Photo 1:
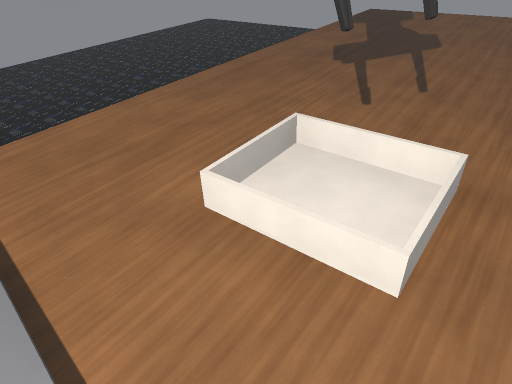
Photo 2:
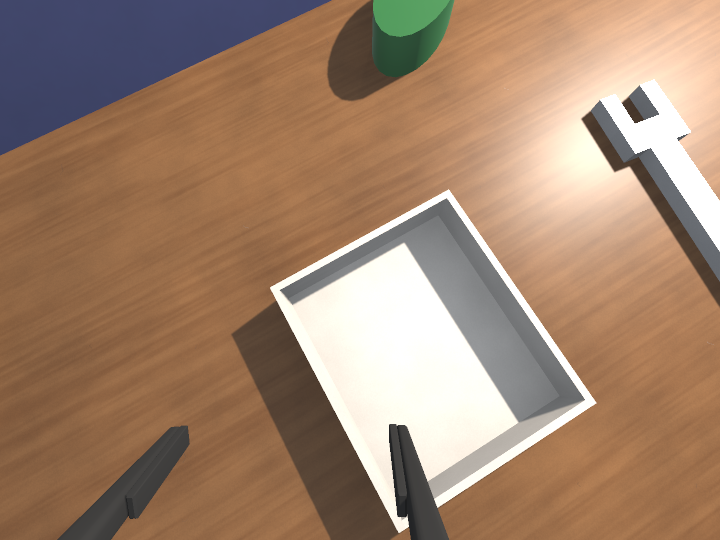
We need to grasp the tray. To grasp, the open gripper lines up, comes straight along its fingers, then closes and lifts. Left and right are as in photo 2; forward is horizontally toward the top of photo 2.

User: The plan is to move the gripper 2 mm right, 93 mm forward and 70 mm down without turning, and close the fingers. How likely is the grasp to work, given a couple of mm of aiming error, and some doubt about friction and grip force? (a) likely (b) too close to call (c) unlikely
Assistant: c

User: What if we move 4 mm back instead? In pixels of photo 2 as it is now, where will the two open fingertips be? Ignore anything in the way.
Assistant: [188, 448] and [389, 447]

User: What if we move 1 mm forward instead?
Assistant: [189, 430] and [389, 428]
